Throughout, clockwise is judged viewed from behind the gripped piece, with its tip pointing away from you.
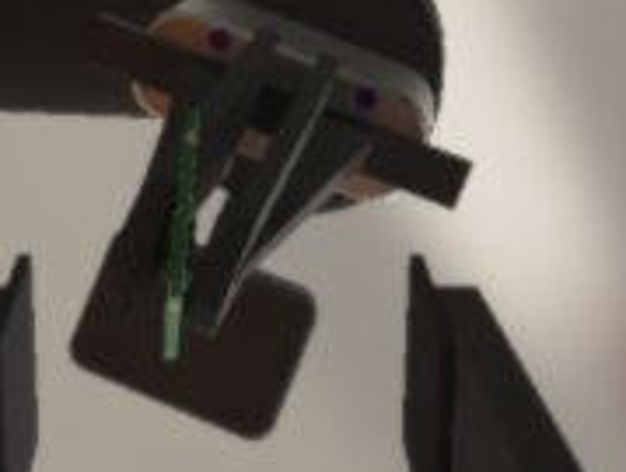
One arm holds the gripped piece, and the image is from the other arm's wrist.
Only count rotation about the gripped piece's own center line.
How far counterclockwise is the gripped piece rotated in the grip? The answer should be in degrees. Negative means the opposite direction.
-17

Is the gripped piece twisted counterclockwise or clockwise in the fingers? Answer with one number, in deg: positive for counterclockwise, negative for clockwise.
-17
